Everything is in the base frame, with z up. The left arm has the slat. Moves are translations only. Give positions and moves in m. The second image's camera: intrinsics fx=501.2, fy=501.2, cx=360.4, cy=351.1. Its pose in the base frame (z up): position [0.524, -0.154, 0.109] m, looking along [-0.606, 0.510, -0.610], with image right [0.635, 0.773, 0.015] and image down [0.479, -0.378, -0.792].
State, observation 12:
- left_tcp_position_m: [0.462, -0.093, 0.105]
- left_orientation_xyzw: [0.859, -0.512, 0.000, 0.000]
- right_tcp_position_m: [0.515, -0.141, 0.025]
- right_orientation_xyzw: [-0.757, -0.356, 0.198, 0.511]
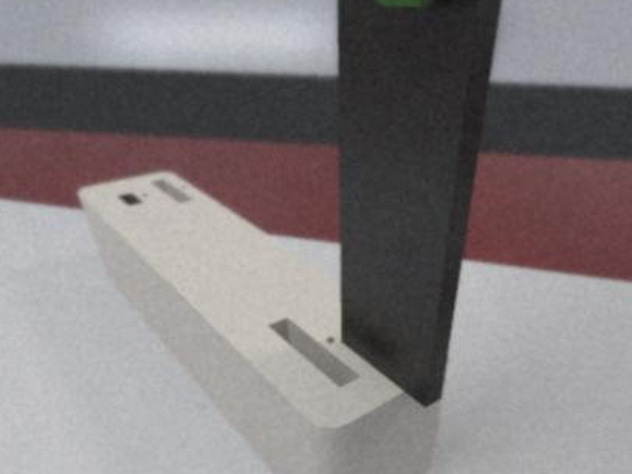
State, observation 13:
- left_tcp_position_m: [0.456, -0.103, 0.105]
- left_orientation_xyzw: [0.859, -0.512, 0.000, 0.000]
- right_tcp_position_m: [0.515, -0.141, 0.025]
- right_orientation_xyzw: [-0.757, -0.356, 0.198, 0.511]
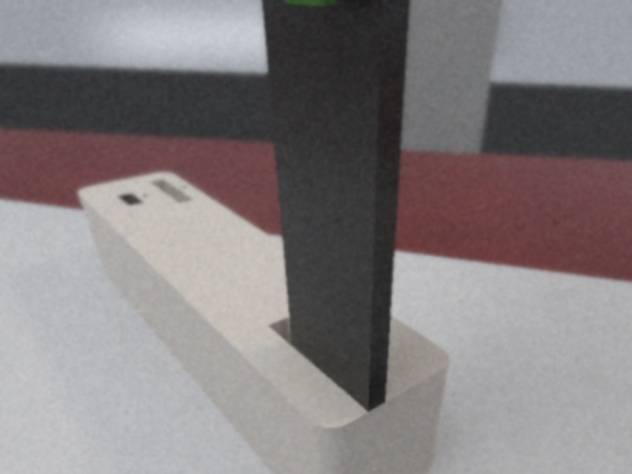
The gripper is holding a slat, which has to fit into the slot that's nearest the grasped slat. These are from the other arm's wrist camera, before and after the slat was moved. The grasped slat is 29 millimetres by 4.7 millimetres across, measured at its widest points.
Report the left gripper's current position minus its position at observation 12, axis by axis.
[-0.006, -0.010, 0.000]
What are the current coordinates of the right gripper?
[0.515, -0.141, 0.025]
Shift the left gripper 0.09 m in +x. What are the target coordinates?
[0.546, -0.103, 0.105]
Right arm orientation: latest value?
[-0.757, -0.356, 0.198, 0.511]
